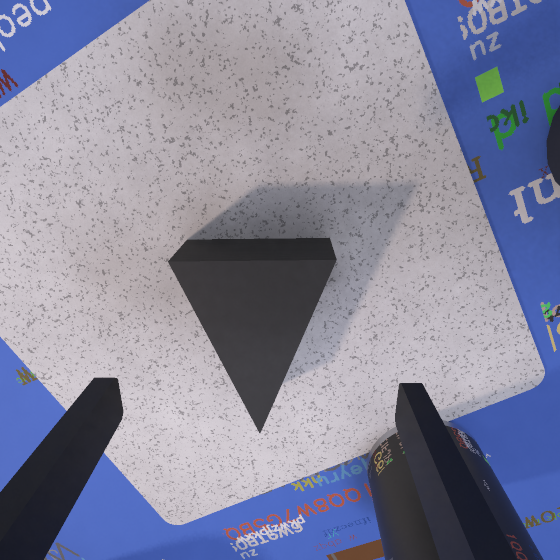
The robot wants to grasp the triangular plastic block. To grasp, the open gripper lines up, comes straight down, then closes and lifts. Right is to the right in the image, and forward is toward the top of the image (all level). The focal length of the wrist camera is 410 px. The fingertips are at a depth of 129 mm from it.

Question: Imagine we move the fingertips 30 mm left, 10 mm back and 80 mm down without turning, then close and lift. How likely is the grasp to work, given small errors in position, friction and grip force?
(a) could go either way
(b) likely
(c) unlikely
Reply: c

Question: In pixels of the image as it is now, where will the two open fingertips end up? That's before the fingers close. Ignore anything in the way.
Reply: (126, 312) and (297, 314)

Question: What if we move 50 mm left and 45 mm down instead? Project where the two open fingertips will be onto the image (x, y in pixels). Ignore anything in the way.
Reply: (46, 325) and (251, 328)

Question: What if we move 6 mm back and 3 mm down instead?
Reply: (126, 405) and (392, 410)

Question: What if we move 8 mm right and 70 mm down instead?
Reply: (195, 302) and (378, 305)

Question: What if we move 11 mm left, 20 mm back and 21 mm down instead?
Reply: (121, 403) and (349, 408)
